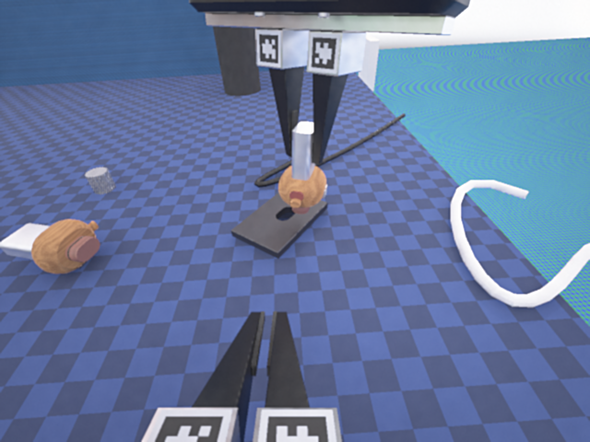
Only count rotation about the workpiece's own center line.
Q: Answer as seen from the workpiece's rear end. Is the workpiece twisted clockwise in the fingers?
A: no

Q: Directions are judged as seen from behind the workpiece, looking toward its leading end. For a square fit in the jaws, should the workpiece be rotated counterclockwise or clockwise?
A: clockwise

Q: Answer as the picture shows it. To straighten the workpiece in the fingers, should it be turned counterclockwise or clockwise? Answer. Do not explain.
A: clockwise
